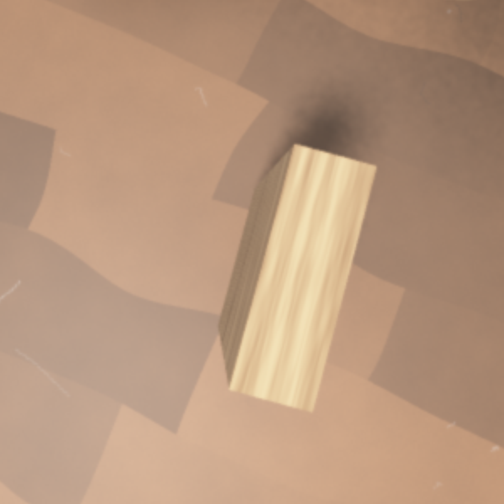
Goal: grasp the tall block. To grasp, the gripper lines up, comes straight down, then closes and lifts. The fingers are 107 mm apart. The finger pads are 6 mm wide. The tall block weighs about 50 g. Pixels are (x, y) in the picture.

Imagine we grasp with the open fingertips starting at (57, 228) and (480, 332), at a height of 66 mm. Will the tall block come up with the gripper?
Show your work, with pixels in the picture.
Way in: clear.
The fingers overlap it by 38 mm from their tips.
Width at the pads: 16 mm
Once gripped, the pads press on it head-on.
Weight: about 50 g
Center of mass: (275, 268), 3 mm horizontally from the middle of where it's gripped
The pads can hold that.
Answer: Yes.
